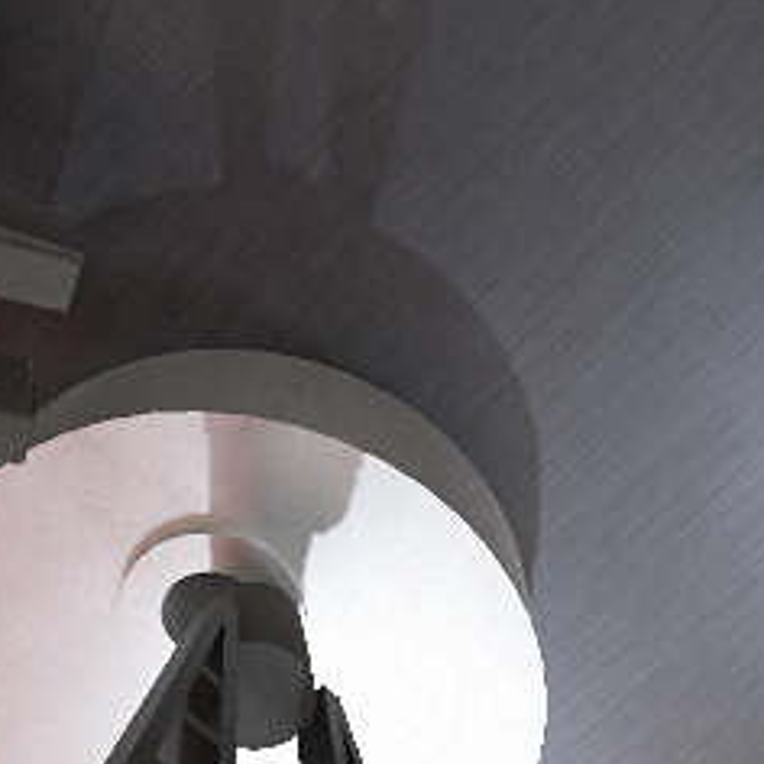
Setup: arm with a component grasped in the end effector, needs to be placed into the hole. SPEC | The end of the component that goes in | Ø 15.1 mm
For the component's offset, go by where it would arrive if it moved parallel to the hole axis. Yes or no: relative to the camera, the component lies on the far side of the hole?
No
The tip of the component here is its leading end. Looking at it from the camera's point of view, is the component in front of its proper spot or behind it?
front
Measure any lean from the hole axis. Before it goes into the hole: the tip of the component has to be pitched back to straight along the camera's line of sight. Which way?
Toward the lens
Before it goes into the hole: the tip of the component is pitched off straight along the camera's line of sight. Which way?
Away from the lens
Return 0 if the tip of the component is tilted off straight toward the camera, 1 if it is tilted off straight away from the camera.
1
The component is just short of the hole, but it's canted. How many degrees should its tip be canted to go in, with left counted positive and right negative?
-4.1°
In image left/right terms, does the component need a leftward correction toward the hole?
Yes
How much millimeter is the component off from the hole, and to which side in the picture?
6 mm to the right
